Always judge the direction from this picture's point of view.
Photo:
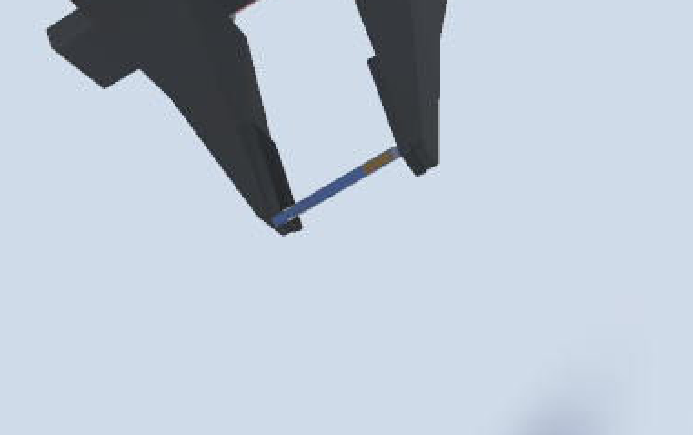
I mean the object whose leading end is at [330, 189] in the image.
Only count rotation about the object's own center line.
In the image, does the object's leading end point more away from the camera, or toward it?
toward

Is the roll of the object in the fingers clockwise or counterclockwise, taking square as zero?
counterclockwise

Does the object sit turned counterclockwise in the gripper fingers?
yes
